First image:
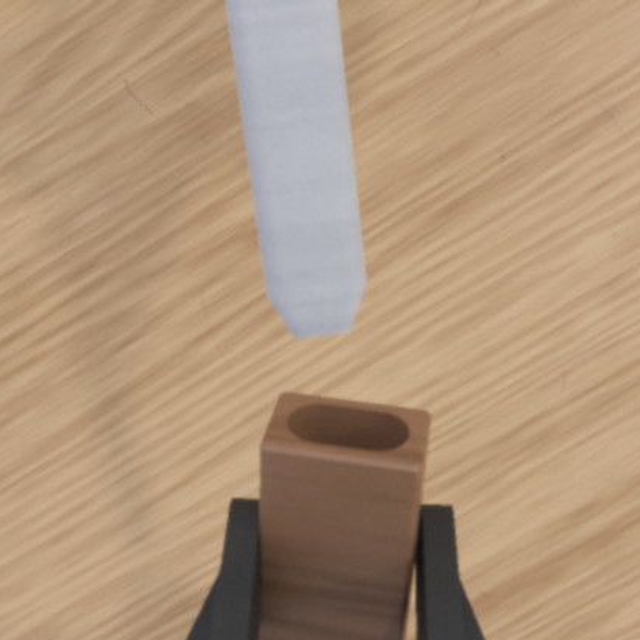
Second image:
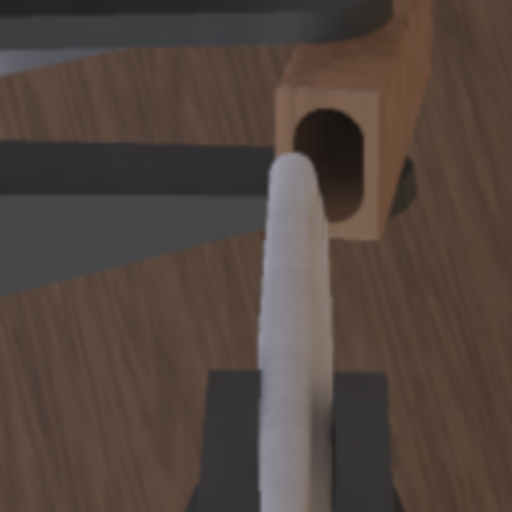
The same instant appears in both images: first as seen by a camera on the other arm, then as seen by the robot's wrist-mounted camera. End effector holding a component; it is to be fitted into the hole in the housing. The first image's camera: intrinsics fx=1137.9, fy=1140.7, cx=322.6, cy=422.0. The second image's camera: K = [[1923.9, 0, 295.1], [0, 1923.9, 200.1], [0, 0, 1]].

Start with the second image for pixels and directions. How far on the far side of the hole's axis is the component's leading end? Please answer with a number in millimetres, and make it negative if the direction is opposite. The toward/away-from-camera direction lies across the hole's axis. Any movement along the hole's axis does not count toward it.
-2.3
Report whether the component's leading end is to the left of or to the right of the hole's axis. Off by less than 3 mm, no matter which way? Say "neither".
neither
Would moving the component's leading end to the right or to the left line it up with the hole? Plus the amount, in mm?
Right, 1.6 mm
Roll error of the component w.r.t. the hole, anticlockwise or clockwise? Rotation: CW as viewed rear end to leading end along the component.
Anticlockwise
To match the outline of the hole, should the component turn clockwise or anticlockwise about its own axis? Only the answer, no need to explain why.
Clockwise
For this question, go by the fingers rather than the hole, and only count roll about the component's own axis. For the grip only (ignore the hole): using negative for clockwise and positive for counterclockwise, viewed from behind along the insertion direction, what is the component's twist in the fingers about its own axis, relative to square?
14°
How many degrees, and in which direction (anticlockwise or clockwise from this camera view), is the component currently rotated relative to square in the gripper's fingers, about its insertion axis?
14°, anticlockwise
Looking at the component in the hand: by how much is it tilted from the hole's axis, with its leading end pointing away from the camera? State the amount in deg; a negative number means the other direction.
13
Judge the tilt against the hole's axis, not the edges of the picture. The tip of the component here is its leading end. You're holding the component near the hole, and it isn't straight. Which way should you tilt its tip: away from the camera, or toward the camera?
toward
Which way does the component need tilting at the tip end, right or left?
Right
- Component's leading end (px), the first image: (321, 332)
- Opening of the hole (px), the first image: (348, 426)
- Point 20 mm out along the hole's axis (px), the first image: (360, 228)
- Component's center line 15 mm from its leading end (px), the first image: (300, 159)
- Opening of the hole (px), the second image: (328, 166)
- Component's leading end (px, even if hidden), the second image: (299, 189)
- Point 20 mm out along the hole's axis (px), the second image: (288, 274)
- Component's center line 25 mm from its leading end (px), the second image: (298, 284)
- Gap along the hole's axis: 10.2 mm
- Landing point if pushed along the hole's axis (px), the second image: (320, 138)
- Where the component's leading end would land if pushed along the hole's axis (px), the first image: (317, 427)
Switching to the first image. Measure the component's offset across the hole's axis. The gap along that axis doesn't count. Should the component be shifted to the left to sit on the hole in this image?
No
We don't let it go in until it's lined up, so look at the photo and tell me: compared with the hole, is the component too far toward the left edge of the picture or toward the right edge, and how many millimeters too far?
Toward the left edge, 2.8 mm
